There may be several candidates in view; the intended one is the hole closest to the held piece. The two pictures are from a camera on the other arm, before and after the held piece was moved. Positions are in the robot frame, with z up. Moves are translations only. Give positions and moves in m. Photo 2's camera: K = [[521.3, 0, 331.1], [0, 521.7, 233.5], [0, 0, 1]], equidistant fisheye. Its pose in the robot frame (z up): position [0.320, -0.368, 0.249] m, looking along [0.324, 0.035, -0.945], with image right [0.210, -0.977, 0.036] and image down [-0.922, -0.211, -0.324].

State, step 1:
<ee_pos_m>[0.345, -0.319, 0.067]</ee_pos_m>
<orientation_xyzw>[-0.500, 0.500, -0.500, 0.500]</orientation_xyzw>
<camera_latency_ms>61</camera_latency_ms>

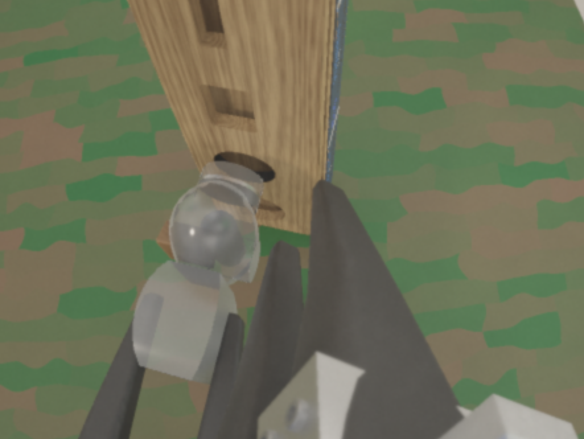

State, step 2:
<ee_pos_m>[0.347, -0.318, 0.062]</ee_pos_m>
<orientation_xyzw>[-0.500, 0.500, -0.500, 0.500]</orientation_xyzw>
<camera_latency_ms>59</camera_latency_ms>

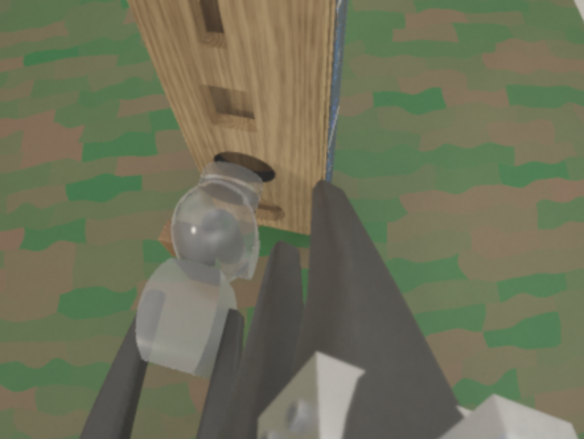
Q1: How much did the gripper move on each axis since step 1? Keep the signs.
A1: [0.002, 0.001, -0.005]

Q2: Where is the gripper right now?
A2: [0.347, -0.318, 0.062]
